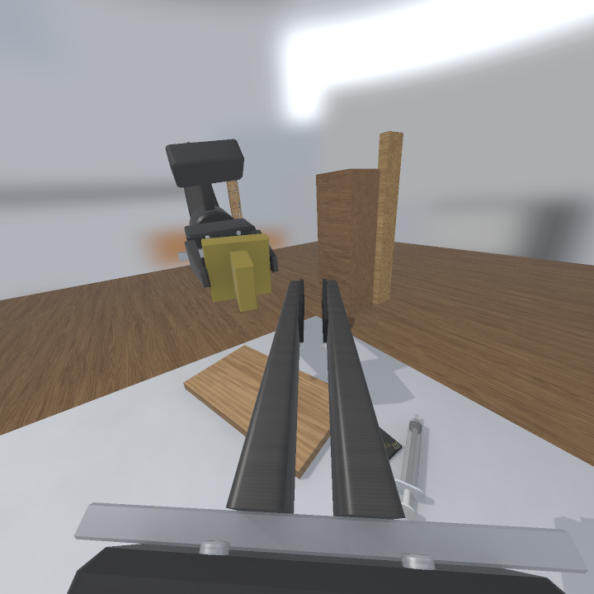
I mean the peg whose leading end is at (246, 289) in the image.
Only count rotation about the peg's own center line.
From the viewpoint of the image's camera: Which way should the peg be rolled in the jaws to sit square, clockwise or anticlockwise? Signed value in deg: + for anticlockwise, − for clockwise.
3

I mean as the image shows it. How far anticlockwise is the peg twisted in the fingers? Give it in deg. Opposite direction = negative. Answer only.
-3
